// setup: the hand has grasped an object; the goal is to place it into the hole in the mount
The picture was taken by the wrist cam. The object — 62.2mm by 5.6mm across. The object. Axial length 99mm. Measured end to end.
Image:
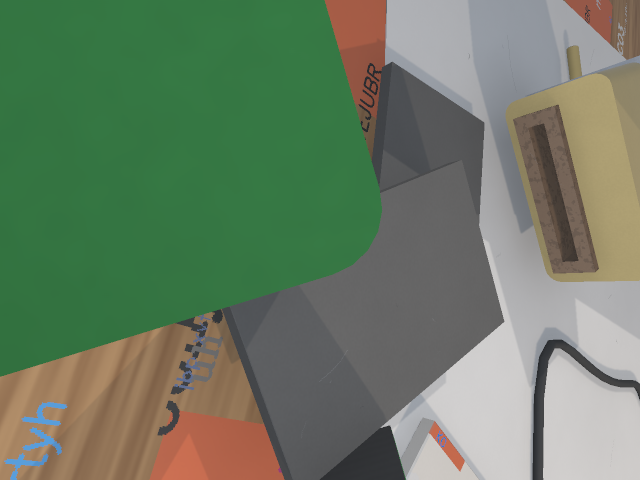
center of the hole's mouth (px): (553, 195)
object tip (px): (477, 243)
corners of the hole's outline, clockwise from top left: (528, 127), (544, 123), (578, 261), (562, 261)
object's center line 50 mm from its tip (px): (386, 299)
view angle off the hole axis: 27 degrees
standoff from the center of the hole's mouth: 63 mm
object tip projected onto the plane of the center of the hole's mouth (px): (549, 196)
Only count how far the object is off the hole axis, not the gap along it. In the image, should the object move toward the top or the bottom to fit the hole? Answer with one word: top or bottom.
top
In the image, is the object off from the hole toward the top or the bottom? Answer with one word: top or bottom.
bottom
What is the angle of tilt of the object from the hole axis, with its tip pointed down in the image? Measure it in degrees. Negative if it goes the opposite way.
-1
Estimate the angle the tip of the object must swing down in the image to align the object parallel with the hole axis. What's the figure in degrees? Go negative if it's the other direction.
1
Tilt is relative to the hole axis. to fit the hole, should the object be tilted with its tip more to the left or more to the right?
left
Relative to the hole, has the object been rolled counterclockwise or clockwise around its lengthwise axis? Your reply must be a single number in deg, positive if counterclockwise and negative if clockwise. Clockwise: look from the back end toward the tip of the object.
-1
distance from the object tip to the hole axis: 2 mm
